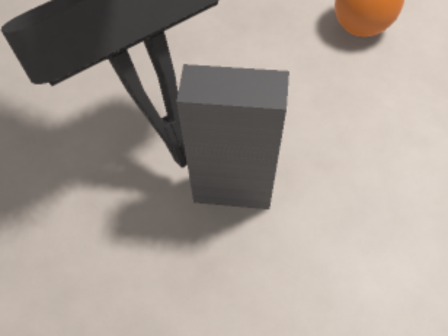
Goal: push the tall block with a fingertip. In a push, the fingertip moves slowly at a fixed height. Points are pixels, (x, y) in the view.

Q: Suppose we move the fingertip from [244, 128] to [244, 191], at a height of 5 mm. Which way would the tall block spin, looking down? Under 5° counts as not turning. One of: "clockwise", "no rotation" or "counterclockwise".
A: clockwise
